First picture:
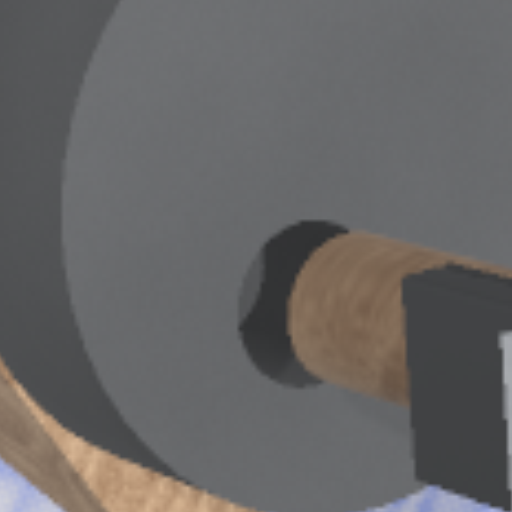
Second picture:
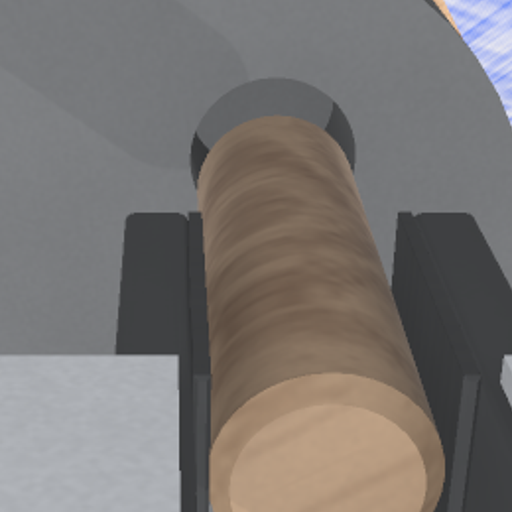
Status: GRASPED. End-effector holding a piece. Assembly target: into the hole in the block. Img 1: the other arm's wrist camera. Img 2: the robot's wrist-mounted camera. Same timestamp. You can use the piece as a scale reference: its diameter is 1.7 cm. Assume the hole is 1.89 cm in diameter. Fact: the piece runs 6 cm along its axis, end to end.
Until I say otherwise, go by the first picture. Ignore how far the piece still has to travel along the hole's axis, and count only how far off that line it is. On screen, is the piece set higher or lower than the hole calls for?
higher
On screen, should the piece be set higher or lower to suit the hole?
lower
